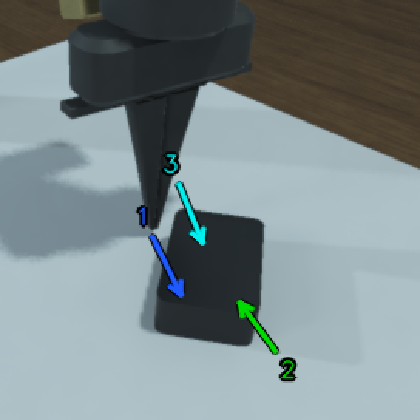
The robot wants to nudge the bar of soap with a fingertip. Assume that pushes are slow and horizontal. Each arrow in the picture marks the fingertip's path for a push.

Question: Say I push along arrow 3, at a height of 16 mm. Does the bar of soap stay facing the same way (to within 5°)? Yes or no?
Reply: Yes
